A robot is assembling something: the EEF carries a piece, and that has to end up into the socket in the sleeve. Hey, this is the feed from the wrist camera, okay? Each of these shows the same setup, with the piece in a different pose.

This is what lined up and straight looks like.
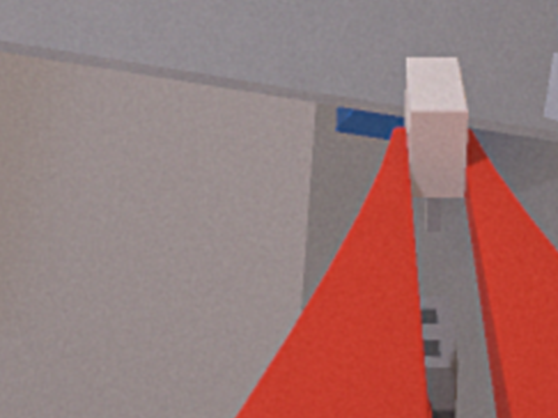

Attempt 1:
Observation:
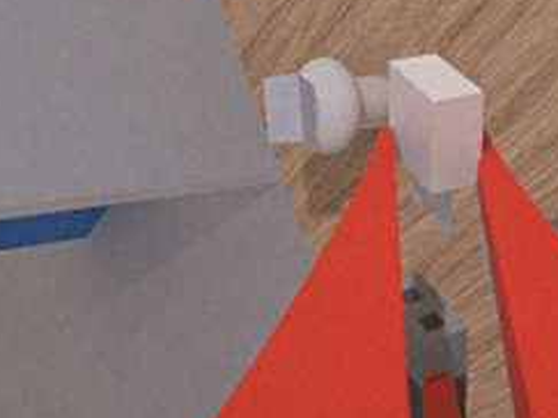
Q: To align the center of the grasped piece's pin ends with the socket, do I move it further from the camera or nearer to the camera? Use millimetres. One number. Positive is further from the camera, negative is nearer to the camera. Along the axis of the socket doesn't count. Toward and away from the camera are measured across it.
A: +3.2
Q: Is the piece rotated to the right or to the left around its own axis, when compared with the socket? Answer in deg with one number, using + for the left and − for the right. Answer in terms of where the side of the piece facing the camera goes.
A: +6
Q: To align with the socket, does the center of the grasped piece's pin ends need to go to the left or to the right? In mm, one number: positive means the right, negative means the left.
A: -2.3
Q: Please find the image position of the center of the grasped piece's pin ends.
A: (431, 214)
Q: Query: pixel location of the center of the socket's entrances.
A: (420, 306)
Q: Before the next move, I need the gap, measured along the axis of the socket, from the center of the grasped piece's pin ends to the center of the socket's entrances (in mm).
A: 22.6 mm

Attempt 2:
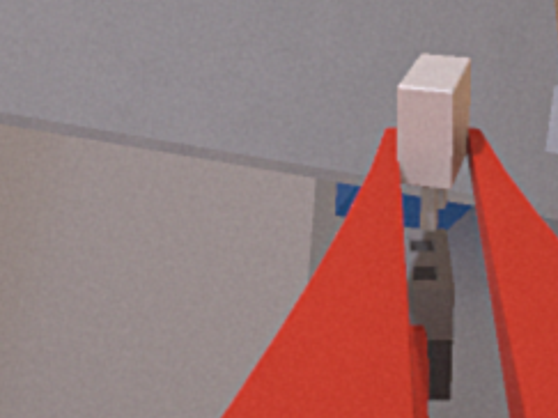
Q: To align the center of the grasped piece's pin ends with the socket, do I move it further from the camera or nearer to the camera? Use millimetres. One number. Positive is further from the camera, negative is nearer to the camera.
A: +0.8
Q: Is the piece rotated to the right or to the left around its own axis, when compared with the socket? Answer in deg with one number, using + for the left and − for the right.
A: +16
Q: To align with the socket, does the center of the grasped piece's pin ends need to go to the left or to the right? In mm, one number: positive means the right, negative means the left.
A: -1.7
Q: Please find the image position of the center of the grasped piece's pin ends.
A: (433, 215)
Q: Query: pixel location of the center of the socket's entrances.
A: (423, 257)
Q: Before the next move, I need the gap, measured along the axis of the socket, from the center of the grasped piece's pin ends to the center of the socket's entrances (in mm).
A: 9.1 mm

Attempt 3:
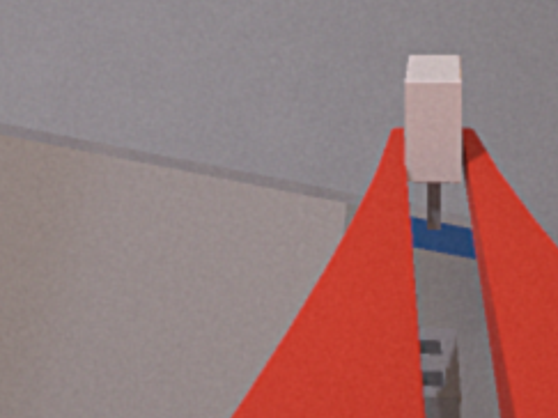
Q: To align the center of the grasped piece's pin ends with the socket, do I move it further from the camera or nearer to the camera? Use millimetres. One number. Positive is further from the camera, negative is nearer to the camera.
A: -3.2
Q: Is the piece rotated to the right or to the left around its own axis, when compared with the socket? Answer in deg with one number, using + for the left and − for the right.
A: +2
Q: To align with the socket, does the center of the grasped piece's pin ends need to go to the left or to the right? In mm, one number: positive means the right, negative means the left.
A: +0.1
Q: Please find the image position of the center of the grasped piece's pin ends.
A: (434, 216)
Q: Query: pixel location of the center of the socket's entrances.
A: (431, 360)
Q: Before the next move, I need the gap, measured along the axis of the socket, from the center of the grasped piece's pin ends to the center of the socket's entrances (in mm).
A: 27.2 mm

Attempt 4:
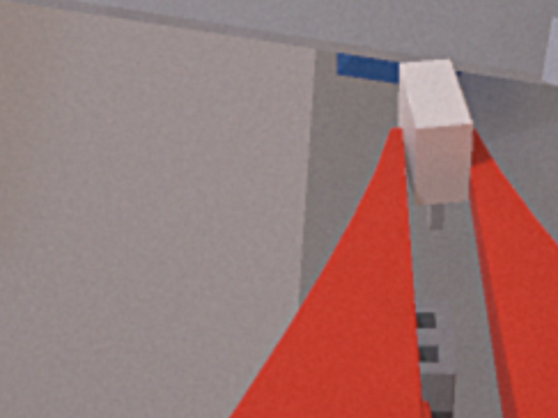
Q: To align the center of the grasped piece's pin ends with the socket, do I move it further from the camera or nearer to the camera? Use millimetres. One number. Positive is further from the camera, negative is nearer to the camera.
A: +0.3
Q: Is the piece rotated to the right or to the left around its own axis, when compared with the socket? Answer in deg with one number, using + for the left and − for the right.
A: -7
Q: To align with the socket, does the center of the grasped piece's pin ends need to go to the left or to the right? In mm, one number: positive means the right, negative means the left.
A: +0.2
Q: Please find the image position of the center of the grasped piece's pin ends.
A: (431, 208)
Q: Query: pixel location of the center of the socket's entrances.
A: (427, 335)
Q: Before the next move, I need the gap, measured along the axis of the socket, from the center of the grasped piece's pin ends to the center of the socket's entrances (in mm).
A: 32.3 mm

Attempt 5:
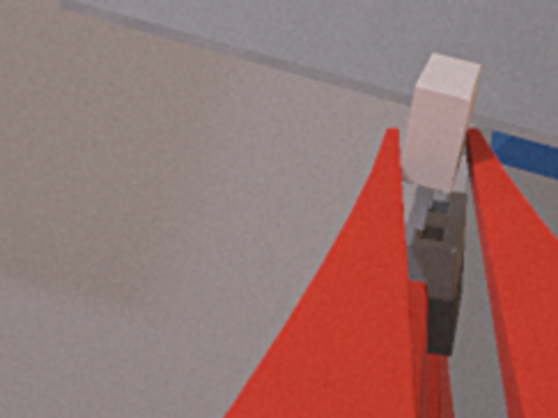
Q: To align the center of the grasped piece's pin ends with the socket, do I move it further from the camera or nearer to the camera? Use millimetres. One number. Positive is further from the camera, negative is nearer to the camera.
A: +5.7
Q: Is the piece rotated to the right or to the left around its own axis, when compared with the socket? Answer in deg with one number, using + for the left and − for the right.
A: +2
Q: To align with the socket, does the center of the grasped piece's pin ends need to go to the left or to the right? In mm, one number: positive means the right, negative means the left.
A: +2.6
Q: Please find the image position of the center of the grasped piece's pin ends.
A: (421, 214)
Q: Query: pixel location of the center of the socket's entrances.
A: (435, 217)
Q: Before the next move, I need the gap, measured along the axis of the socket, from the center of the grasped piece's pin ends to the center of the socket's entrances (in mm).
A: 4.8 mm

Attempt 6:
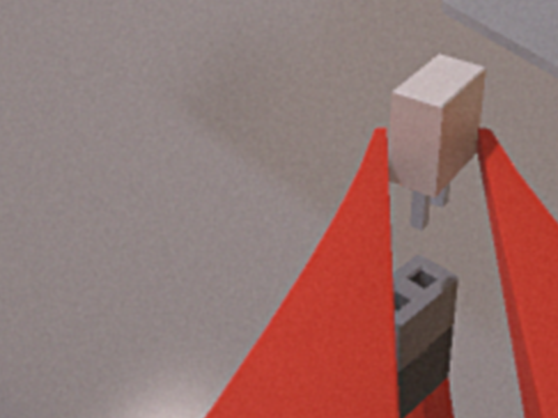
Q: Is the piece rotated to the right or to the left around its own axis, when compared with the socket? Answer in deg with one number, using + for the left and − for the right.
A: -10
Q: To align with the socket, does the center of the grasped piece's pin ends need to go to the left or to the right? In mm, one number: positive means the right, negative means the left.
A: -2.5
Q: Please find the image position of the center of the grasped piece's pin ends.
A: (429, 213)
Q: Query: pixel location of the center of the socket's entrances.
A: (410, 287)
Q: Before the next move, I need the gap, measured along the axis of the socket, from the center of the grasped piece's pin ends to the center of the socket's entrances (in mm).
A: 16.3 mm

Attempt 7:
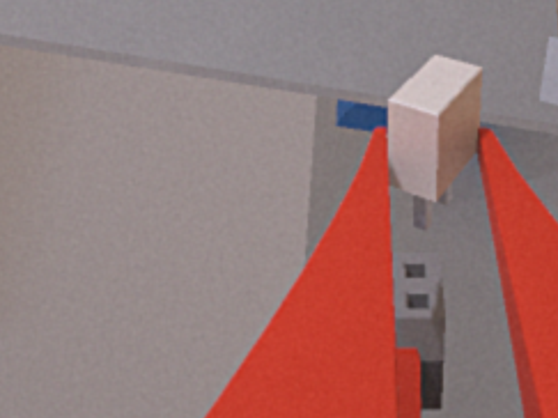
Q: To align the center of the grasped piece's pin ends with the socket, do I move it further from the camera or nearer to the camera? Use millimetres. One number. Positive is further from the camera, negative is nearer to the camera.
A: +6.4
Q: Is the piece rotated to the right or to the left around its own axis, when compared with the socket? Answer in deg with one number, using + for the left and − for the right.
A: +30
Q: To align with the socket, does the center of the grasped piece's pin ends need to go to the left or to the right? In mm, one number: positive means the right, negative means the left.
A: -2.6
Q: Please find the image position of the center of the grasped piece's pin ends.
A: (433, 212)
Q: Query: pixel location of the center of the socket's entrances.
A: (416, 283)
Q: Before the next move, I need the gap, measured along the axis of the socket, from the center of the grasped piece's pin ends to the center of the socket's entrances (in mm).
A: 22.4 mm
